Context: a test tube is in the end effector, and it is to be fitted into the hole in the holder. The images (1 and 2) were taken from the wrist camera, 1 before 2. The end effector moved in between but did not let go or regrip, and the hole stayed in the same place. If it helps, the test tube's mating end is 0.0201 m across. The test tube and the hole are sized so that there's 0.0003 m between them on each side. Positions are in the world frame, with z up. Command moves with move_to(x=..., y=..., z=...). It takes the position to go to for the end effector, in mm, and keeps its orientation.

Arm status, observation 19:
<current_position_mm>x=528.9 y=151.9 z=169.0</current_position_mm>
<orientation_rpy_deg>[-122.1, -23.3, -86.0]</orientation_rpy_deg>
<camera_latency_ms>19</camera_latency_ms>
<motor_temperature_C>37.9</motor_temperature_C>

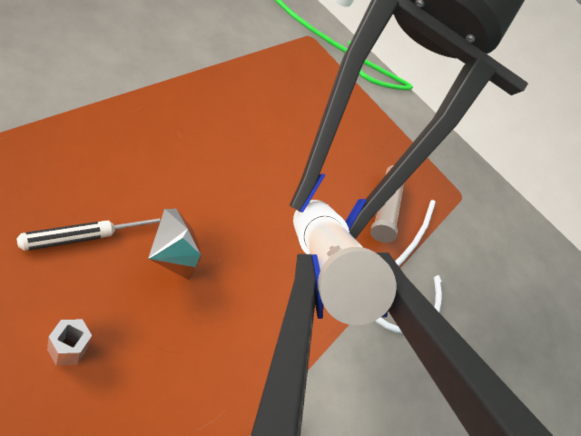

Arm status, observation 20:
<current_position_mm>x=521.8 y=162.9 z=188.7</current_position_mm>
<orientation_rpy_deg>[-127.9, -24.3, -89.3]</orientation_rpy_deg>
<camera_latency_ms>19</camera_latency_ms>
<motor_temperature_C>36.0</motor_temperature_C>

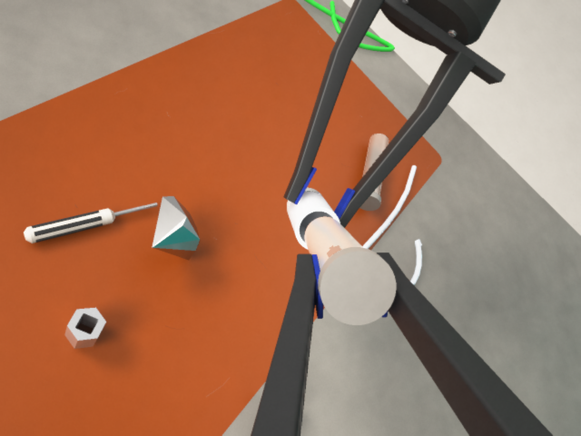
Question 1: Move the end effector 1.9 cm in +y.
move_to(x=521.8, y=181.9, z=188.7)
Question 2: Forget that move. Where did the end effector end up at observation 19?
x=528.9 y=151.9 z=169.0
